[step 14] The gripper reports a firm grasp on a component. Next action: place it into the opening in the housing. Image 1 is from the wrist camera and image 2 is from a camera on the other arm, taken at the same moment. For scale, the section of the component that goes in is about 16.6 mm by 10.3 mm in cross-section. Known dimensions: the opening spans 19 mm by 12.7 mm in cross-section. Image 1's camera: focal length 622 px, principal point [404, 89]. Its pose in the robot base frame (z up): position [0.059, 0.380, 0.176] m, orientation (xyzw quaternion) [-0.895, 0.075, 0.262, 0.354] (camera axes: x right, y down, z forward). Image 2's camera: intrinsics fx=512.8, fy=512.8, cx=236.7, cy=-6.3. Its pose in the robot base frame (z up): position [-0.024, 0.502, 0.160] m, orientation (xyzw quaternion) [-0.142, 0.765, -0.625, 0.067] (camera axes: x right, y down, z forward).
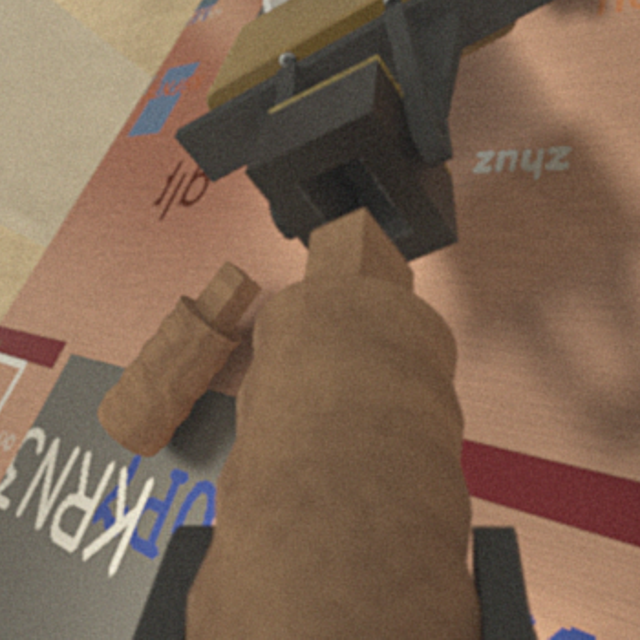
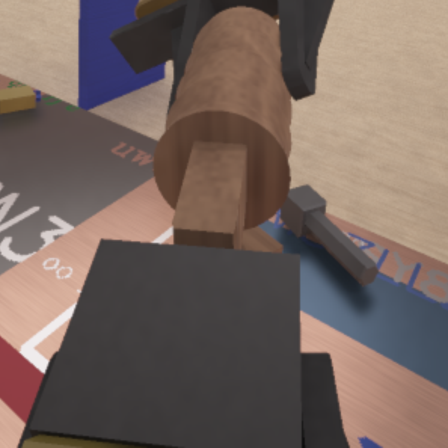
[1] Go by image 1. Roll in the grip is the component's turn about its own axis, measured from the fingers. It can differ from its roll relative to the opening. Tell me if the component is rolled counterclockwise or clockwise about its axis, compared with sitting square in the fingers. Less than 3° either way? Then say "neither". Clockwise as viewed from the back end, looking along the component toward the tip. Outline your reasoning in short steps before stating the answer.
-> Across its tip, its midline runs from [339, 259] to [388, 238]
Square in the fingers, that would run from [335, 249] to [392, 248]
So it's rolled about 29° counterclockwise
So: Counterclockwise
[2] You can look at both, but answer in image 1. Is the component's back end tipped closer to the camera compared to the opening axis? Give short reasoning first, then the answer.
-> If it were straight, the component would be seen about 42° from end-on
It's seen about 45° from end-on
Its back end leans 45 - 42 = 3° farther from the camera, so its tip points closer to the camera
So: No
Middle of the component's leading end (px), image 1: [364, 249]
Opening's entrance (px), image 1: [354, 208]
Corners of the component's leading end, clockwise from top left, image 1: [314, 230], [364, 207], [411, 267], [363, 287]
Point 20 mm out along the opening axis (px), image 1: [344, 289]
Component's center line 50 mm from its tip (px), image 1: [340, 602]
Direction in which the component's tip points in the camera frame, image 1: [-0.01, -0.50, 0.86]
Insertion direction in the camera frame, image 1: [0.01, -0.46, 0.89]
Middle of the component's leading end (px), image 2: [204, 264]
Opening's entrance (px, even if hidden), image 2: [204, 320]
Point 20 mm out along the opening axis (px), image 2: [221, 207]
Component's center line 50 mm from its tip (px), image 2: [237, 88]
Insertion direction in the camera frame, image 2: [-0.10, 0.46, -0.88]
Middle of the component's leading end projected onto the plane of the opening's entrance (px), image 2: [193, 326]
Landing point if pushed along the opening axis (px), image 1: [367, 212]
